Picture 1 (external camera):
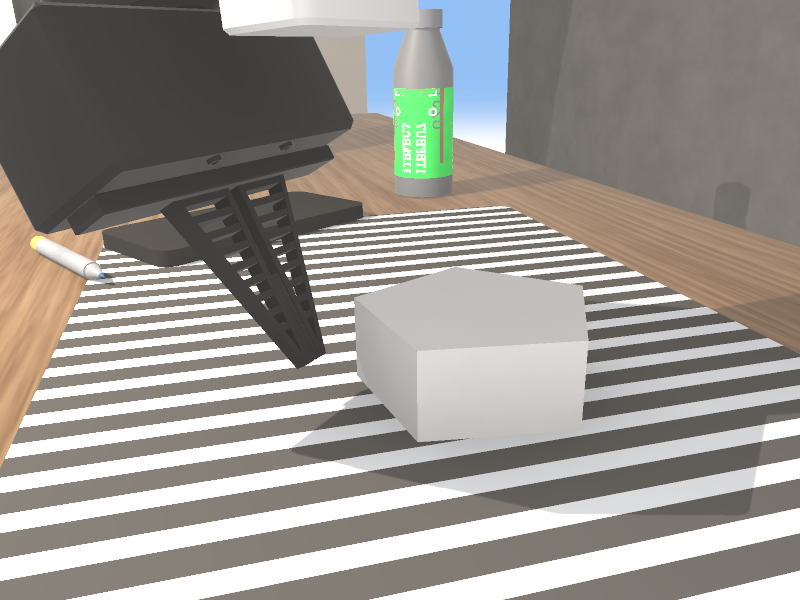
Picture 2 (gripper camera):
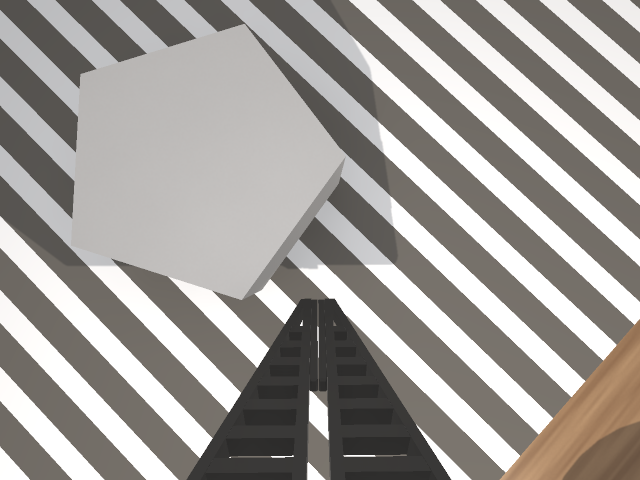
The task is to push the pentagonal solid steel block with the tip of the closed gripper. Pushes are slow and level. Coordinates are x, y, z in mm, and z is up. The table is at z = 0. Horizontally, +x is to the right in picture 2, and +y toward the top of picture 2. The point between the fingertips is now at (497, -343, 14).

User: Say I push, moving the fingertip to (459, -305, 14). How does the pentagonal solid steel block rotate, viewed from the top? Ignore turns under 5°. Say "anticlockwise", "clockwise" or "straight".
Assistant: clockwise

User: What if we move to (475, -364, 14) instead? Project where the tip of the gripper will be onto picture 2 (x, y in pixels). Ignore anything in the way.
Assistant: (250, 368)

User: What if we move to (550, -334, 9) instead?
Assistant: (465, 276)
